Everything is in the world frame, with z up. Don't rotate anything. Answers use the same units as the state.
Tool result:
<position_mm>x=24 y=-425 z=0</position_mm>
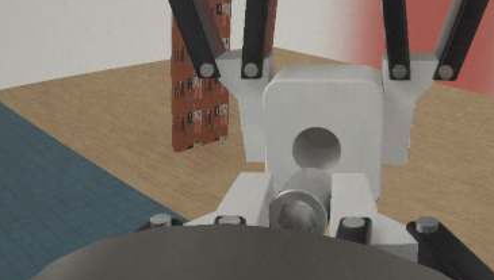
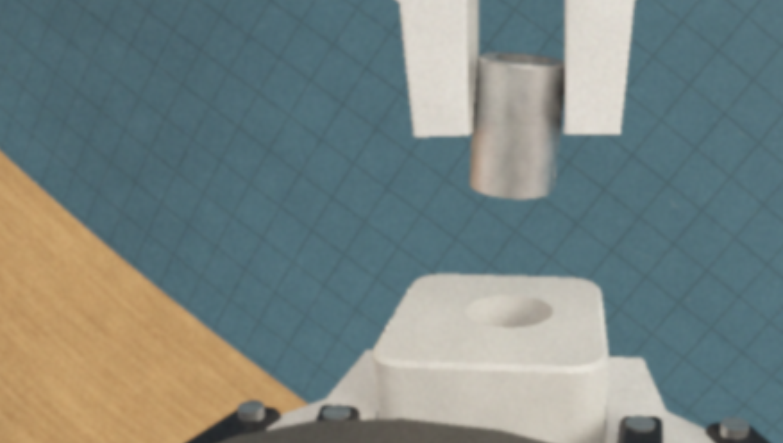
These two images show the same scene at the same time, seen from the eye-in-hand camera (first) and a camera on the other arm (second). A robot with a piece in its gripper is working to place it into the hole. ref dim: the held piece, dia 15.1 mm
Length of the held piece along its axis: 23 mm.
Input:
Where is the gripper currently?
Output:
x=24 y=-425 z=0
